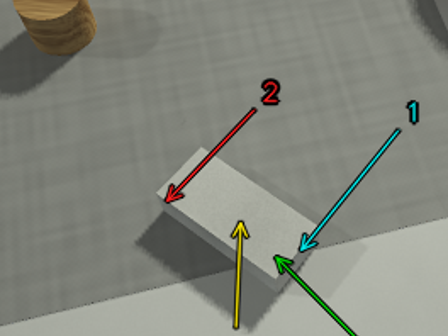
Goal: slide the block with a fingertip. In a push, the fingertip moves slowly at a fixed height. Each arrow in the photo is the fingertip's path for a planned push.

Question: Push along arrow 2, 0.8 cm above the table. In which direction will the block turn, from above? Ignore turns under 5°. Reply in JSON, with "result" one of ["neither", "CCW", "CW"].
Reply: {"result": "CCW"}
